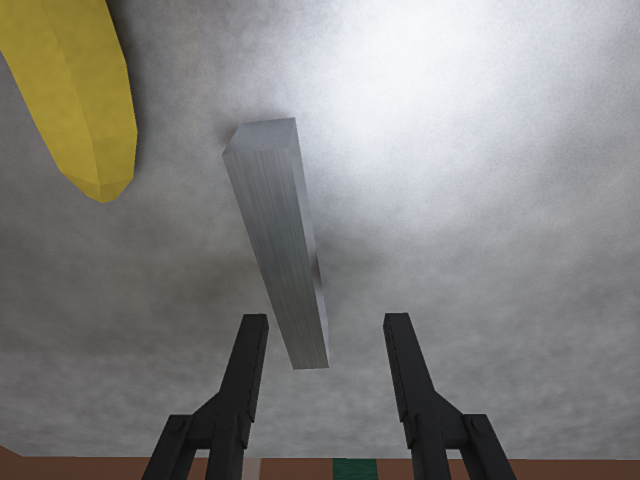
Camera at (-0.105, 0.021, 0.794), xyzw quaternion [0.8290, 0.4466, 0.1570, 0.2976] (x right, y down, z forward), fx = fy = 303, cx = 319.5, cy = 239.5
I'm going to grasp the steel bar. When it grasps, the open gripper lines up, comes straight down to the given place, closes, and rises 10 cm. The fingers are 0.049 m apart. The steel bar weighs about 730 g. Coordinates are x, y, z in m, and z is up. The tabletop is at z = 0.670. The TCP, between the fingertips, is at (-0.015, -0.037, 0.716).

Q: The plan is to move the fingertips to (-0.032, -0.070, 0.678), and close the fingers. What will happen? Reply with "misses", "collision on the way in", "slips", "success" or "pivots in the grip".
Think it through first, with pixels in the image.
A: Open fingertips: (209, 264) and (301, 263)
Their height above the table: 0.008 m
Way in: a finger hits the steel bar at (299, 290).
Answer: collision on the way in

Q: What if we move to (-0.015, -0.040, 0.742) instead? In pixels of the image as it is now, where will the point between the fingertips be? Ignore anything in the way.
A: (319, 381)

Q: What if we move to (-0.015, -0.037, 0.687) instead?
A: (325, 271)
